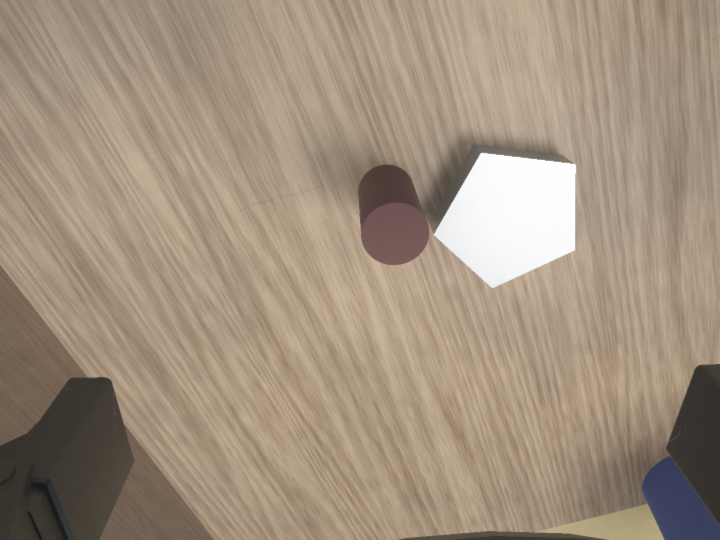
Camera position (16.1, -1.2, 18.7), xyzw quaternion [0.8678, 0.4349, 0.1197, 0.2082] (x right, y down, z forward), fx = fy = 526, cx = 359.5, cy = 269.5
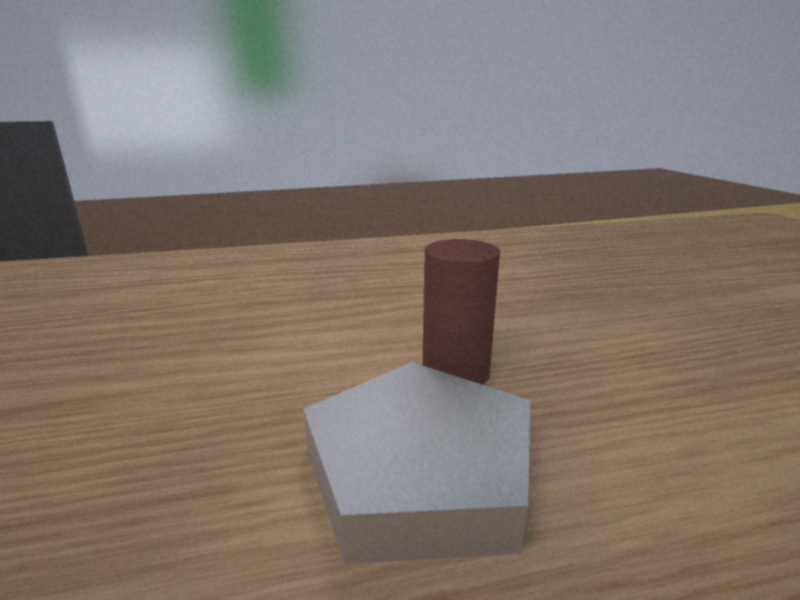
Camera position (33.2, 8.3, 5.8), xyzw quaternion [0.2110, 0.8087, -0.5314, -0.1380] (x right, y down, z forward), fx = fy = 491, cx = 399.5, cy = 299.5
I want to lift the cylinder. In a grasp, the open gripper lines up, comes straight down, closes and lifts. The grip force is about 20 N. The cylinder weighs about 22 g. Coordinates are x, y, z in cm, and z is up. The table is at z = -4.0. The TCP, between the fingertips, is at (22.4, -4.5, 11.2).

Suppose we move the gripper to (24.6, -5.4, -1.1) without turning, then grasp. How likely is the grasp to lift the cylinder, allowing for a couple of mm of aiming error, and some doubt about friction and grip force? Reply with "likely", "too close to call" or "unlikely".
too close to call
